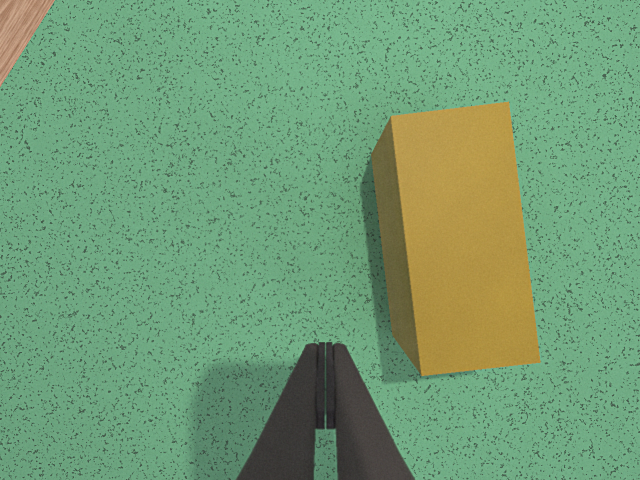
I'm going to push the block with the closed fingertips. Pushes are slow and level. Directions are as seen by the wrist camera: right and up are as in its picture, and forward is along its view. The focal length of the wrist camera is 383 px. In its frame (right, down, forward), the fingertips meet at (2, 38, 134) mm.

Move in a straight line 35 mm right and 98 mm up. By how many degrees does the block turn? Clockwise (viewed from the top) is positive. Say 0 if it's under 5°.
17
